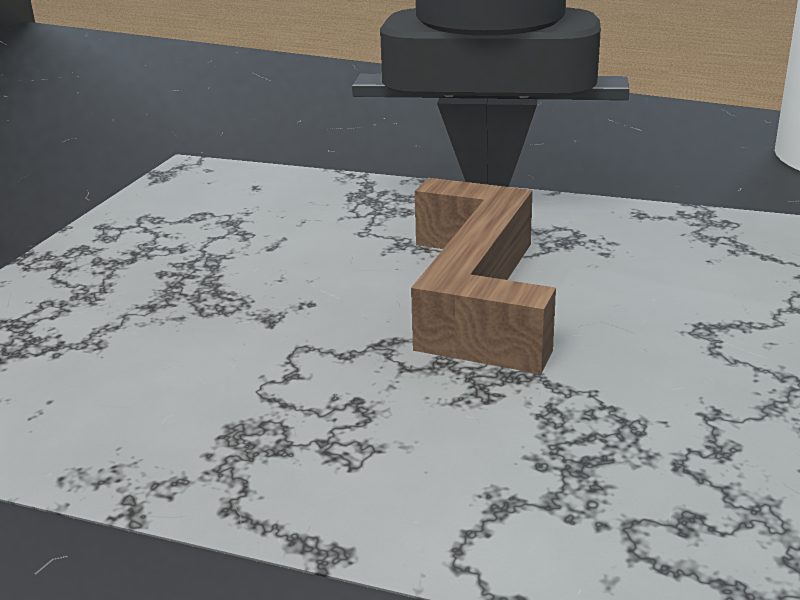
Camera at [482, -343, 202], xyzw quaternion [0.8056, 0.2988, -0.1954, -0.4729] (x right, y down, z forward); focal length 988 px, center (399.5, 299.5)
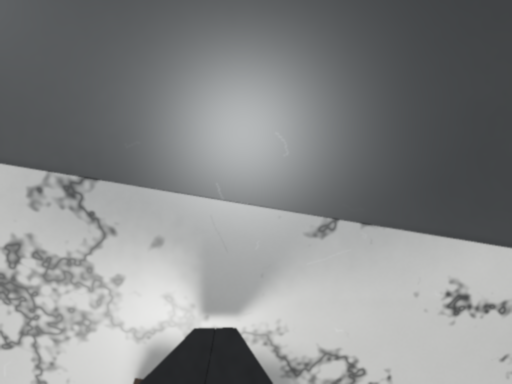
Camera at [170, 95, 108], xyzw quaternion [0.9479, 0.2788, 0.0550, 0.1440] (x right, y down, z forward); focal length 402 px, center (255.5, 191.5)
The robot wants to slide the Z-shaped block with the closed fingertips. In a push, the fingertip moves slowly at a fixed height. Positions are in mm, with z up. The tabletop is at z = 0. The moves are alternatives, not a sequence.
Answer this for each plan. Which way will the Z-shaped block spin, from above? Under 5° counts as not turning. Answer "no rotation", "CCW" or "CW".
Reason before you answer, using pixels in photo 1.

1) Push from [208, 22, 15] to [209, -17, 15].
Center of mass: [477, 263]
Path: [491, 192] to [443, 218]
Looking along the push, its line passes 40 mm right of the center of mass.
Pushing on the right turns it counterclockwise.
Answer: CCW

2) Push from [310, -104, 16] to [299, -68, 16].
Center of mass: [477, 263]
Path: [507, 365] to [541, 316]
Looking along the push, its line passes 40 mm right of the center of mass.
Pushing on the right turns it counterclockwise.
Answer: CCW

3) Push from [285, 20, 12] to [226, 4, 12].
Center of mass: [477, 263]
Path: [626, 239] to [499, 218]
Looking along the push, its line passes 53 mm right of the center of mass.
Pushing on the right turns it counterclockwise.
Answer: CCW

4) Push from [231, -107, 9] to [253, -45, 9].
Center of mass: [477, 263]
Path: [342, 317] to [480, 276]
Looking along the push, its line passes 2 mm right of the center of mass.
The fingertip meets that side 52° from head-on, so it slides along it, and the force ends up right of the center of mass.
That turns it counterclockwise.
Answer: CCW

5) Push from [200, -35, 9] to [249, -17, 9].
Center of mass: [477, 263]
Path: [403, 237] to [512, 252]
Looking along the push, its line passes 26 mm left of the center of mass.
Pushing on the left turns it clockwise.
Answer: CW

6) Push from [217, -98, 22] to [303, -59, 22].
Center of mass: [477, 263]
Path: [330, 269] to [563, 296]
Looking along the push, its line passes 36 mm right of the center of mass.
Pushing on the right turns it counterclockwise.
Answer: CCW
